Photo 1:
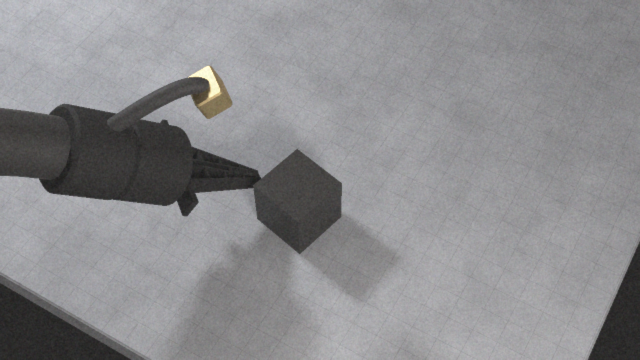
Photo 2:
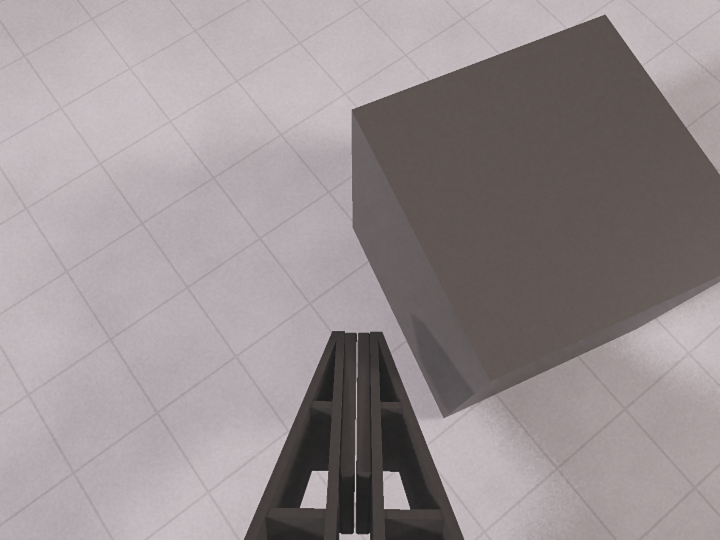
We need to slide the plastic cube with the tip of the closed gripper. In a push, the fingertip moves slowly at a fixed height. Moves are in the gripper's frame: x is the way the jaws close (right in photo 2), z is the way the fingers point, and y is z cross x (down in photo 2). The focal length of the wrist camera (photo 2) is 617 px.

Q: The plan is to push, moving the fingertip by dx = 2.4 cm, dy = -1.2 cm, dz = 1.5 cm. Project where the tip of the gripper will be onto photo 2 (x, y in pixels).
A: [467, 275]

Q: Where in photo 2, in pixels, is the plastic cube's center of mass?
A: [516, 236]

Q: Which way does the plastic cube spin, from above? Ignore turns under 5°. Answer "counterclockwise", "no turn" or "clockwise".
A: no turn
